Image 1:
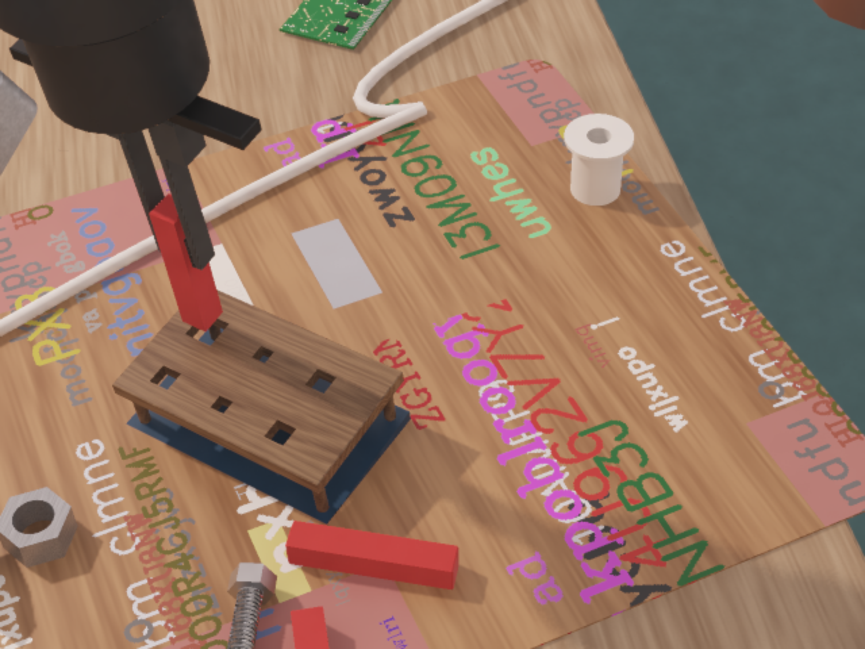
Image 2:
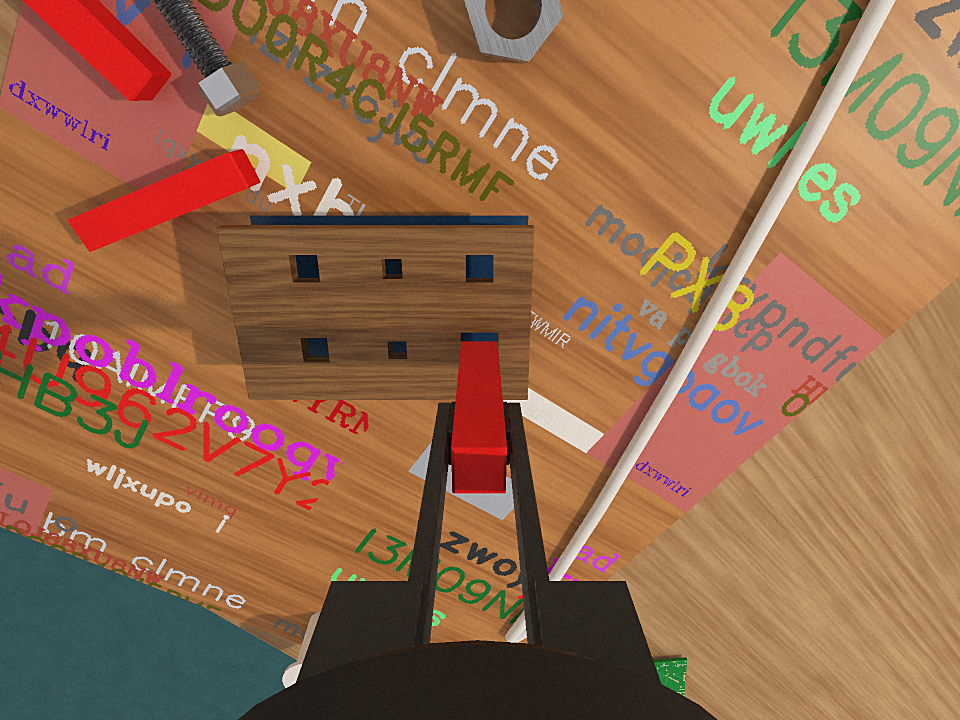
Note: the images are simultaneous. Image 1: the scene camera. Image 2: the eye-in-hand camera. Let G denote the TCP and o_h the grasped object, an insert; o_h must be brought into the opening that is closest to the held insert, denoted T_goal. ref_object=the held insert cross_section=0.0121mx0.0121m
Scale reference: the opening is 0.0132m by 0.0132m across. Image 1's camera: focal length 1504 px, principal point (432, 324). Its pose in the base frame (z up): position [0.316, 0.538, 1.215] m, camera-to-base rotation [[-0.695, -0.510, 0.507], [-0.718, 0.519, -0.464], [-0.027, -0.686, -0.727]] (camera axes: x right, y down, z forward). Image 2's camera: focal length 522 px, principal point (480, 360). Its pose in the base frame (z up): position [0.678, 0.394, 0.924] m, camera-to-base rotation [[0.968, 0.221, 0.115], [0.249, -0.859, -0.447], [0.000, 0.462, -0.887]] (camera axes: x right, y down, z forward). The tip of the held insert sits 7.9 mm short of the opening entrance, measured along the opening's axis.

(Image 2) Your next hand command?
It's lined up and straight, so slide it straight in.
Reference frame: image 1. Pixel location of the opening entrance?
(207, 328)
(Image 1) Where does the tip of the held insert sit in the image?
(202, 317)
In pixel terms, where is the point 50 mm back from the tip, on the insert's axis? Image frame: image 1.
(178, 235)
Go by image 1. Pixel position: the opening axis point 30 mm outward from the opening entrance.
(193, 282)
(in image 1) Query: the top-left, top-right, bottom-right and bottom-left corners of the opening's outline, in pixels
(204, 312), (229, 323), (210, 345), (185, 334)
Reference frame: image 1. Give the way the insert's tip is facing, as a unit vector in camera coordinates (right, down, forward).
[0.07, 0.63, 0.77]
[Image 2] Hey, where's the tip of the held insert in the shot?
(479, 357)
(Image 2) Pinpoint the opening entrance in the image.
(479, 350)
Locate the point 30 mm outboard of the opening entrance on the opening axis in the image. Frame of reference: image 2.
(479, 387)
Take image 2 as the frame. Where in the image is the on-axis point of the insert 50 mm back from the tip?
(479, 435)
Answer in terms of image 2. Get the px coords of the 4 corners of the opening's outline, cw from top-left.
(460, 332), (498, 332), (498, 367), (460, 367)
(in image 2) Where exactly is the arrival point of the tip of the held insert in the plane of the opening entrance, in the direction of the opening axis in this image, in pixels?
(479, 349)
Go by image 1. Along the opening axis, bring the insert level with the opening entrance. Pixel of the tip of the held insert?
(206, 329)
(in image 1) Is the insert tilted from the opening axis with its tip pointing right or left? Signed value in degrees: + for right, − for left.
0
